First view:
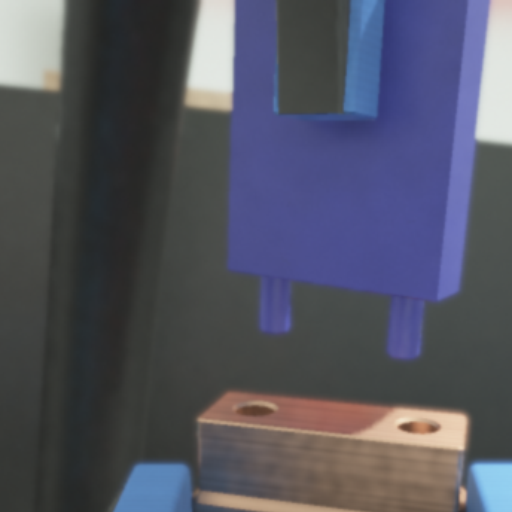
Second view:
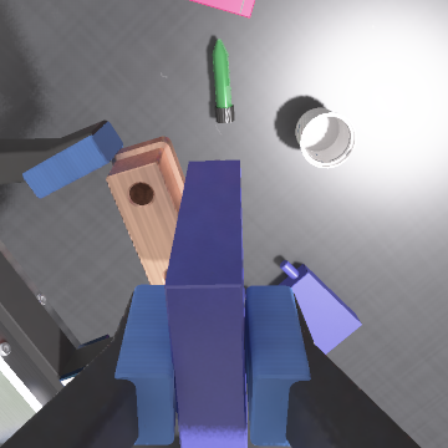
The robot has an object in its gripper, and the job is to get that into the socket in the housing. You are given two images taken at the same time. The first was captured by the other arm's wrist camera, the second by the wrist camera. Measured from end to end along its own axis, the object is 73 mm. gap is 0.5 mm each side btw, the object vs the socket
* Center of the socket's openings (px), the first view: x=334, y=416
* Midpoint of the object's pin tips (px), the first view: x=335, y=342
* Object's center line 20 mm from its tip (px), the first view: x=341, y=252
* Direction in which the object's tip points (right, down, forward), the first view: [-0.06, 0.96, 0.27]
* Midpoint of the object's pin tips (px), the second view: x=219, y=218
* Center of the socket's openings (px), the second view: x=158, y=238
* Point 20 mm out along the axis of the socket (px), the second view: x=149, y=269
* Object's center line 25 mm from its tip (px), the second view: x=217, y=261
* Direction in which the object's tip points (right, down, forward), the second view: [0.03, -0.43, 0.90]
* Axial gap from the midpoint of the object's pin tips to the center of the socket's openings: 9 mm
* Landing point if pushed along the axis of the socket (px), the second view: x=220, y=206
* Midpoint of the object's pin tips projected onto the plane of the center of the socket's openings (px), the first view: x=334, y=380

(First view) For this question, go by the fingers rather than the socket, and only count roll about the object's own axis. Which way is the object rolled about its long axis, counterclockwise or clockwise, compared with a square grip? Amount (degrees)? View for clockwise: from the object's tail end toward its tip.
Counterclockwise, 3°

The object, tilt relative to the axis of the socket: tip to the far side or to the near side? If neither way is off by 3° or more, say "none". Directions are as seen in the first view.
none

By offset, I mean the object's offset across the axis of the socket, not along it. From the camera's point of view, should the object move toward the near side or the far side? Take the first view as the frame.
Toward the near side.

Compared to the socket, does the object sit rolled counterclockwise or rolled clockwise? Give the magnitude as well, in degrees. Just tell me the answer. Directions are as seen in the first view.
Clockwise, 15°

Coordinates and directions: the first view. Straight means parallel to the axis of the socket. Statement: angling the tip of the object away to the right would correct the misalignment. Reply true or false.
true
